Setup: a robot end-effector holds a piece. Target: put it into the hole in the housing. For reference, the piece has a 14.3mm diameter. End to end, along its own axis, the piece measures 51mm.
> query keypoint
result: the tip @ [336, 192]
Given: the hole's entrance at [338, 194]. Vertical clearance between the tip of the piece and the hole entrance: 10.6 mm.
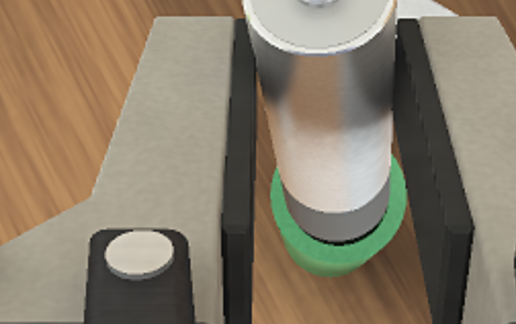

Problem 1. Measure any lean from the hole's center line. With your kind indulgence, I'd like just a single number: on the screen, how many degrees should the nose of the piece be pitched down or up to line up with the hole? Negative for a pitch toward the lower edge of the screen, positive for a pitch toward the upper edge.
+16°
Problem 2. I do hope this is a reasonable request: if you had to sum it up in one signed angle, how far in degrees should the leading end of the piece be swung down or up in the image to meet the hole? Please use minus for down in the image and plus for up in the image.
+16°
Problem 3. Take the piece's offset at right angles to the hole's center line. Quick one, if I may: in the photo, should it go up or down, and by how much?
Up, 0.8 mm
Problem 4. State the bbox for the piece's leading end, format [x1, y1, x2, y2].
[284, 144, 389, 242]
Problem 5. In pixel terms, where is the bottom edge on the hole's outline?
[339, 245]
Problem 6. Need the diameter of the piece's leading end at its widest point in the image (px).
105 px
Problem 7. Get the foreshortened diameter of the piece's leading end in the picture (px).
97 px
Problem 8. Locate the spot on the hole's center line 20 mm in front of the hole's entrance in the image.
[342, 177]
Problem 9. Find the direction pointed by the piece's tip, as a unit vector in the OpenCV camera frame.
[0.09, 0.45, 0.89]
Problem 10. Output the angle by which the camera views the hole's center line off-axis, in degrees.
7°
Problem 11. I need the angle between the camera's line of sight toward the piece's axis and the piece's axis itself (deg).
22°
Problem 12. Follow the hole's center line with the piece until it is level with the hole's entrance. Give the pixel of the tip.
[334, 200]
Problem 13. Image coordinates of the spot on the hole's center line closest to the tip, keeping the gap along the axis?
[340, 186]
